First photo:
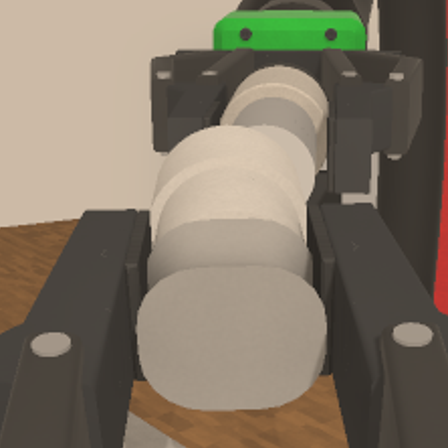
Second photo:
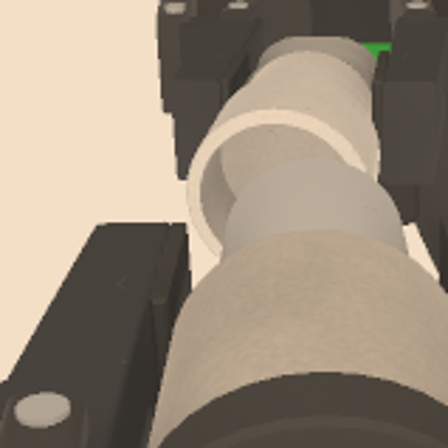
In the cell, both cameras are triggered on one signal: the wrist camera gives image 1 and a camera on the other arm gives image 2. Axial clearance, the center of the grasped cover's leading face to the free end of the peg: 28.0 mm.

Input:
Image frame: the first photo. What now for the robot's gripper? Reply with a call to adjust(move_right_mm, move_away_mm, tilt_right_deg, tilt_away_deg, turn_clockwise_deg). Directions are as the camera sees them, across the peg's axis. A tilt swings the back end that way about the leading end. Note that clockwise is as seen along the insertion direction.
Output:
adjust(6.5, 2.1, -8, 0, 0)
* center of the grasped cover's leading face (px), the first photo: (228, 195)
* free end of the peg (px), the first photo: (264, 174)
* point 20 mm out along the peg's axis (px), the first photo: (258, 200)
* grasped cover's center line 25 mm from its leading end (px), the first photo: (229, 244)
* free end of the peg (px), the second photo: (314, 243)
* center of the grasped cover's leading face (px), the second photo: (278, 199)
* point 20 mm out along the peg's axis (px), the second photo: (312, 192)
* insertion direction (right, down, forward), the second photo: [0.03, 0.32, -0.95]
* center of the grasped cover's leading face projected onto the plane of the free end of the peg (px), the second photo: (274, 270)
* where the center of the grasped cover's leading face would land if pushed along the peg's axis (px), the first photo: (241, 158)
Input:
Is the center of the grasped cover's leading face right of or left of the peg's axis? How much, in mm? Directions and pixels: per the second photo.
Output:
5 mm left
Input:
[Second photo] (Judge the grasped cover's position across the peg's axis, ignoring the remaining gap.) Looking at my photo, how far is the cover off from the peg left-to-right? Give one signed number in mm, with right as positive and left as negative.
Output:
-5 mm
